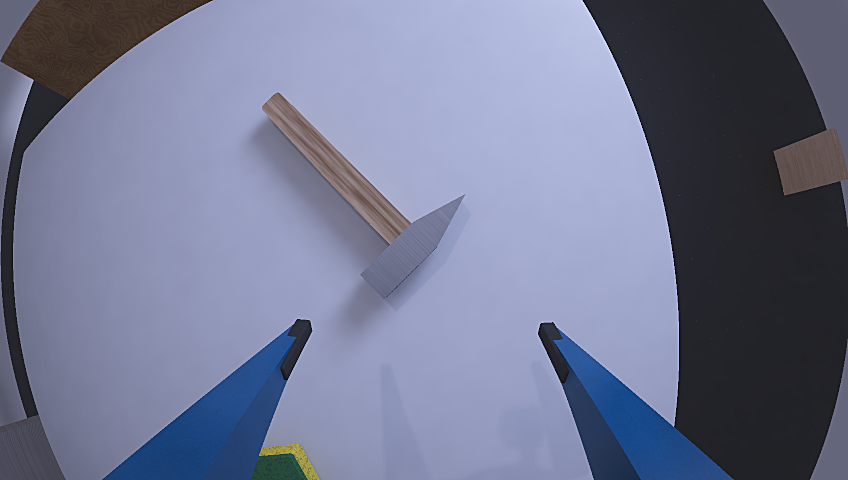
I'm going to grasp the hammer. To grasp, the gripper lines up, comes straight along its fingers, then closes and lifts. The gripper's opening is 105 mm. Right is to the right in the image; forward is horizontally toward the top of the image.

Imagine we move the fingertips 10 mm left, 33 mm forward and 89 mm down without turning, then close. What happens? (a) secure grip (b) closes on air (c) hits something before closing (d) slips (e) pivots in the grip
a
